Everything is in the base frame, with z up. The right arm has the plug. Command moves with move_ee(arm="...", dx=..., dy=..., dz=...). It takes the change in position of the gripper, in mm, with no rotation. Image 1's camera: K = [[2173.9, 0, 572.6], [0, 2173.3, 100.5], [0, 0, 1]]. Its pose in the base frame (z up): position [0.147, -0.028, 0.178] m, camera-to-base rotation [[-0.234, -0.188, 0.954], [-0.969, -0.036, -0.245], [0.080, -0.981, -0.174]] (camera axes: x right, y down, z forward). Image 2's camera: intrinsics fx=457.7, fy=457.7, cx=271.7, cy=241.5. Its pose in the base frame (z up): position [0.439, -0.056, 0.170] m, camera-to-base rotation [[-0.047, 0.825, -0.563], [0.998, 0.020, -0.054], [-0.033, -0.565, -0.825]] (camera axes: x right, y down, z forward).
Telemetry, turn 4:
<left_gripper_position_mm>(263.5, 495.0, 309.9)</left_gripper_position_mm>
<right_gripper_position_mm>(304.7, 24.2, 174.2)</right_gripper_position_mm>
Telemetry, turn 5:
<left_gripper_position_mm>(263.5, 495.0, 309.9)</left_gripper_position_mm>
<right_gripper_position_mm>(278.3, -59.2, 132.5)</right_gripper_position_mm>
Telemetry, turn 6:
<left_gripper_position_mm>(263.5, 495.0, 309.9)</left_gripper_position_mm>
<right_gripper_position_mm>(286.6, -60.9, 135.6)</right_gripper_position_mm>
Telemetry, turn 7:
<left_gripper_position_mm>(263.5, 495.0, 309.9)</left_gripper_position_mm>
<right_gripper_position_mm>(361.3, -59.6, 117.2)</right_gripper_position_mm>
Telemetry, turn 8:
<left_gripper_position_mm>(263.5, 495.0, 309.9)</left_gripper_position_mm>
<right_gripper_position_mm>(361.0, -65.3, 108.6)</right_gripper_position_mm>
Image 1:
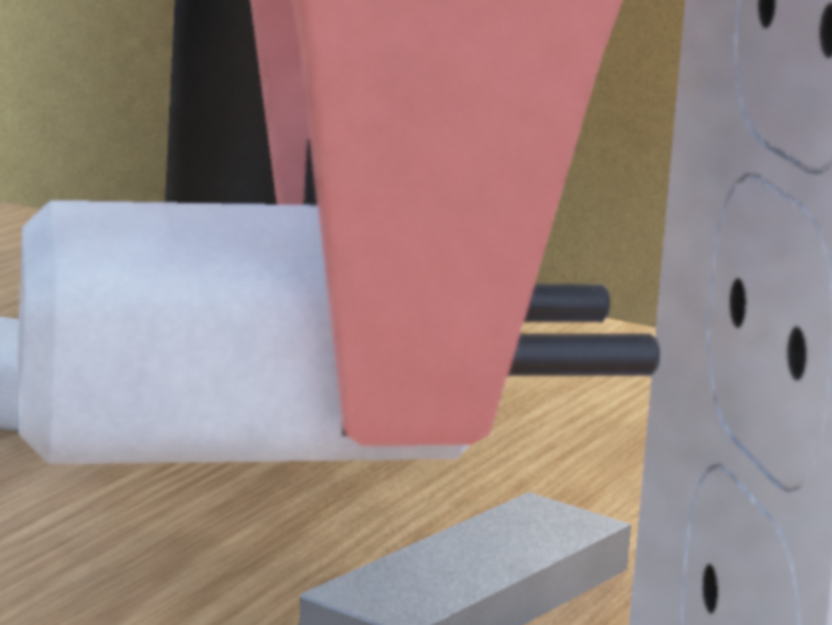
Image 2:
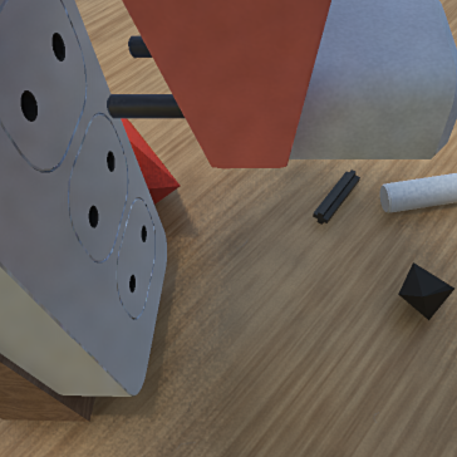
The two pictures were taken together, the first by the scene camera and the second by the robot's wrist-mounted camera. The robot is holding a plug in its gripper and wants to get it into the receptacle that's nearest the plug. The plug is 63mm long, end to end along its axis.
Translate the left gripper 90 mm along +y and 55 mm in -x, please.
move_ee(arm="left", dx=-55.0, dy=90.0, dz=0.0)
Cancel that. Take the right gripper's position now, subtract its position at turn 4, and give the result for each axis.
(56.3, -89.5, -65.6)
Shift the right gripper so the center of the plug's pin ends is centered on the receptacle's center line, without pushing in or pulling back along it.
move_ee(arm="right", dx=0.0, dy=0.0, dz=0.2)
